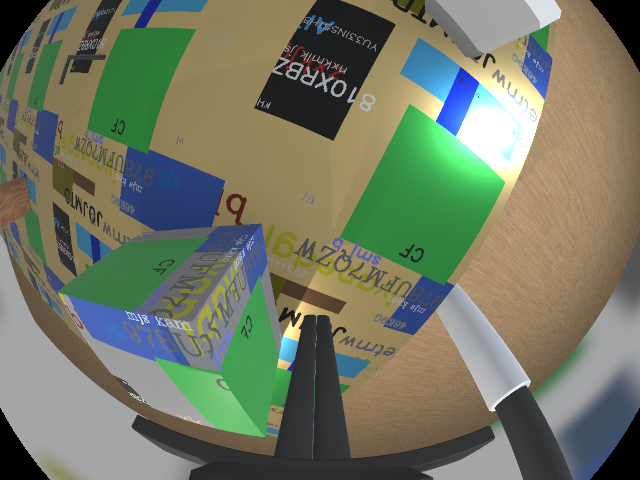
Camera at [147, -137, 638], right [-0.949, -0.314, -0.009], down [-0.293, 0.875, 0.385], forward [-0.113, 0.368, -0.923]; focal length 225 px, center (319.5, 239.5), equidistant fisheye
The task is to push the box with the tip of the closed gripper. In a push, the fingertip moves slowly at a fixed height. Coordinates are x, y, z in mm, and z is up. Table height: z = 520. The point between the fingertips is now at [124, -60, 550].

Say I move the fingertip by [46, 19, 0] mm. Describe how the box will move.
It slides along with almost no turn.

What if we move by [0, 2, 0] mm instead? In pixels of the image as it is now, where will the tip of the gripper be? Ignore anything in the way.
[315, 320]

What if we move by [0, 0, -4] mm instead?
[316, 313]
